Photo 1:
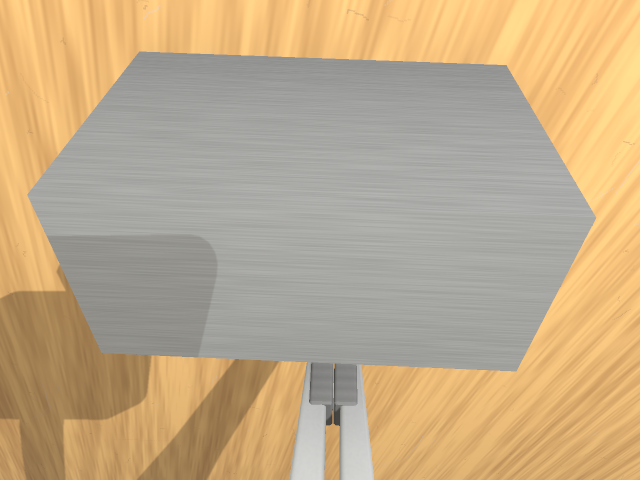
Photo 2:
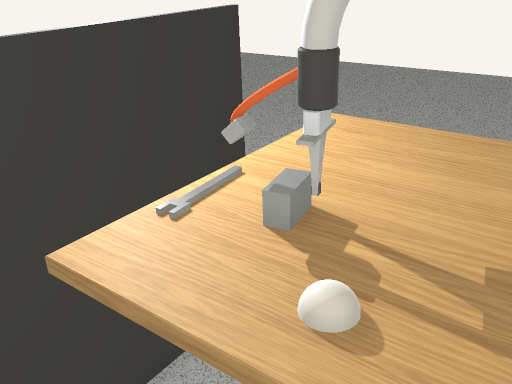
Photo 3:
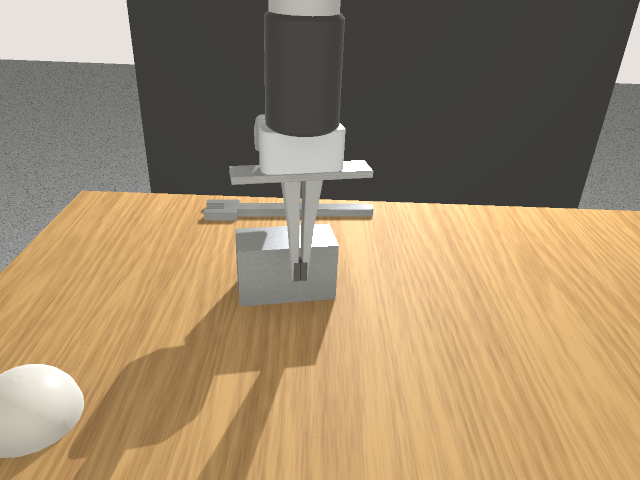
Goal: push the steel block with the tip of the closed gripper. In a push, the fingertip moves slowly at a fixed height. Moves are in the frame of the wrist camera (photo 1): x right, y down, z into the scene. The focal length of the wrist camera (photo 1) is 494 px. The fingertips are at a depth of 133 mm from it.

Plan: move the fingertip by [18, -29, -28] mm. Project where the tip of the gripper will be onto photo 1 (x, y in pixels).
[421, 244]

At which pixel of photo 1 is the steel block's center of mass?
[315, 200]

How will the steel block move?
It slides, and turns counterclockwise by about 30° (seen from above).

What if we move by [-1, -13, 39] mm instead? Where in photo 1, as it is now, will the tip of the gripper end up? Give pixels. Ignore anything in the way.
[327, 289]

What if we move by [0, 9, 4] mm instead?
[333, 380]

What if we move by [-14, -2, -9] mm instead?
[279, 352]

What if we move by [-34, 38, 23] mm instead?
[225, 454]

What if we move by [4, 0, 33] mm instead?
[343, 331]

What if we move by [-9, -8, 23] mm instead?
[302, 310]

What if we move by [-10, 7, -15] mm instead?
[295, 397]
